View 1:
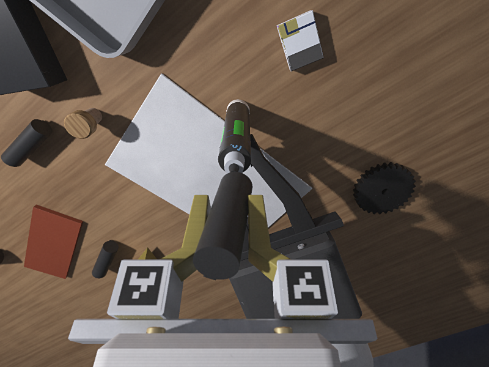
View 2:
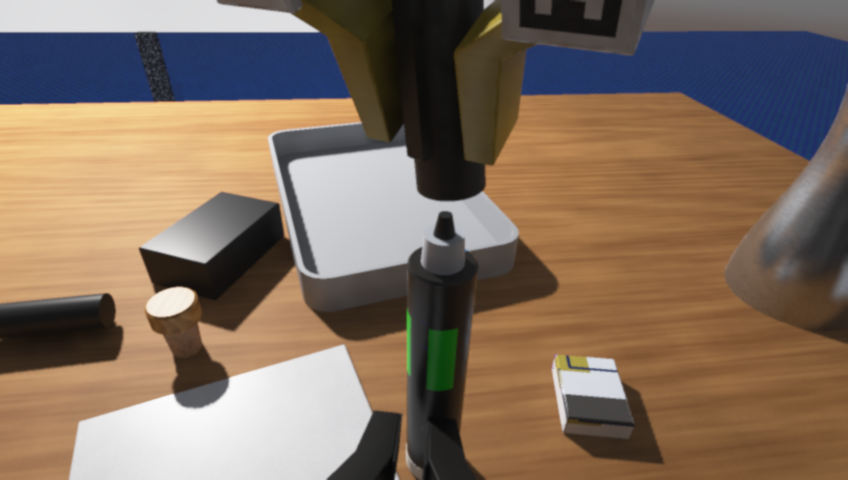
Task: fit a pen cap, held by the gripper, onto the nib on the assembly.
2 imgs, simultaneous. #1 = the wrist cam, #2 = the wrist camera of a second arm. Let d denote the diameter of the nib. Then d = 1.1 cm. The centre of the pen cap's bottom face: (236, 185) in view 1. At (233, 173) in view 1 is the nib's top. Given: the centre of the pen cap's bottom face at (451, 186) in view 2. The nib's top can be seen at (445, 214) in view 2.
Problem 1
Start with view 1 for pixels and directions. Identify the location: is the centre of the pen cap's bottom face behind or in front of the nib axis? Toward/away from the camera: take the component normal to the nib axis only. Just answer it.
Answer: behind

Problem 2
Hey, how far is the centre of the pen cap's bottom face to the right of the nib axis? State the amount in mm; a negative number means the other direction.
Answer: 2
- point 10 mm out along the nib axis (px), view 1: (232, 184)
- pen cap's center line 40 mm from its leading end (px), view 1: (220, 247)
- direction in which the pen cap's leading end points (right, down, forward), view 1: [0.11, -0.52, 0.85]
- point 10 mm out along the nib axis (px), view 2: (447, 176)
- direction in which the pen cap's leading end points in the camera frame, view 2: [0.08, 0.86, 0.51]
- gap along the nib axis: 8 mm
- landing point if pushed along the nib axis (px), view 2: (449, 219)
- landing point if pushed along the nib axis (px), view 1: (236, 176)

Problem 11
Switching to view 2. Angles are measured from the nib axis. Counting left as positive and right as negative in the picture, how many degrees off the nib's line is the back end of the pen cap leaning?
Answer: 6°
